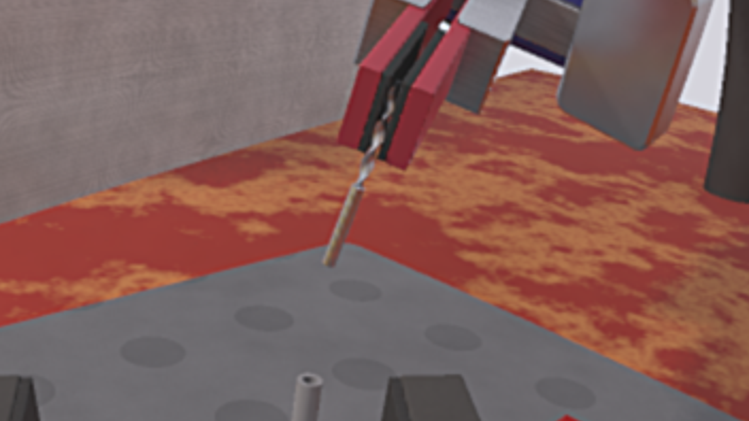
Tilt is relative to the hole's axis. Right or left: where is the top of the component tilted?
right

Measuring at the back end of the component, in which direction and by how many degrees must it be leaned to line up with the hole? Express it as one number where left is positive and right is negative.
+13°

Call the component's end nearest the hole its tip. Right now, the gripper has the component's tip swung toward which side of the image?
Left

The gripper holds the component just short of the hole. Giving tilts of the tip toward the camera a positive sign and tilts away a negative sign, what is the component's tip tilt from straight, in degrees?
-3°

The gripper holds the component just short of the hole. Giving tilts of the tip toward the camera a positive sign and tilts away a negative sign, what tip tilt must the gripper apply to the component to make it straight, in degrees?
+3°

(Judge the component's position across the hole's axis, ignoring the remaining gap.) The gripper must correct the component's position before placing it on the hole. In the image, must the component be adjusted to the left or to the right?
To the left

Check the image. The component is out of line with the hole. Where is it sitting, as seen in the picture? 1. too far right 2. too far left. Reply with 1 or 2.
1

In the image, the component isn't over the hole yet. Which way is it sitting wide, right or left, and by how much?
Right, 1.0 mm
